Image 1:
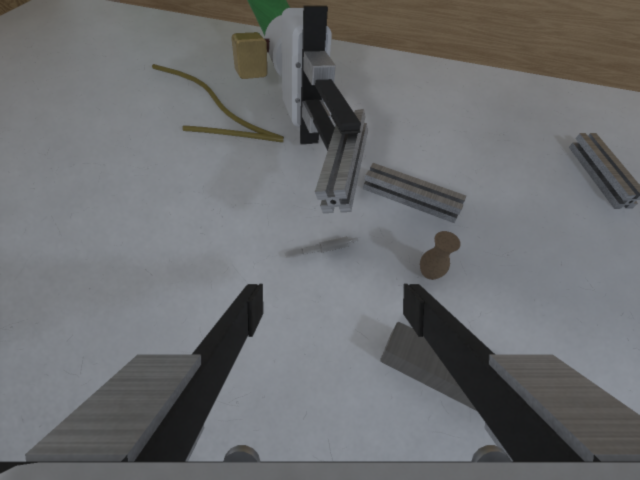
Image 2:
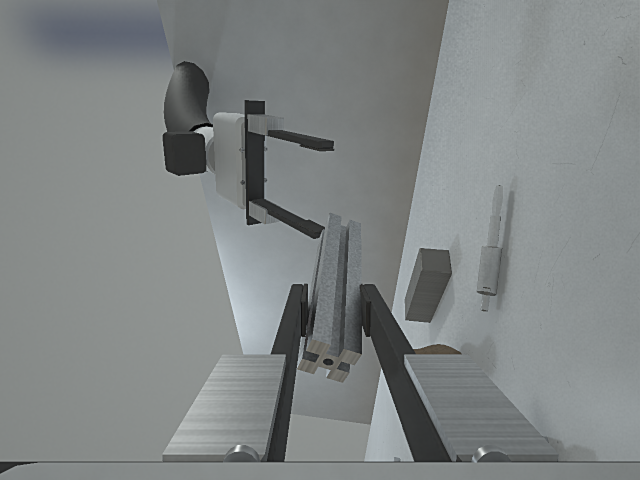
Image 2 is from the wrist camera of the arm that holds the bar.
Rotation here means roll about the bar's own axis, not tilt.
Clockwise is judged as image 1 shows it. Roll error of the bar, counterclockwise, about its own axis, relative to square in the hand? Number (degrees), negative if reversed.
+19
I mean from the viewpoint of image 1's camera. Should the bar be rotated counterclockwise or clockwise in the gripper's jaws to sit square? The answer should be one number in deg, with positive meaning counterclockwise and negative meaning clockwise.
-19
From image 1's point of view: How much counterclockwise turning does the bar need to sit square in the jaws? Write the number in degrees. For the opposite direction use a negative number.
-19
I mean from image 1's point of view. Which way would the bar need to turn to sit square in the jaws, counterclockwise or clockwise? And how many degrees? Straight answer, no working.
19° clockwise
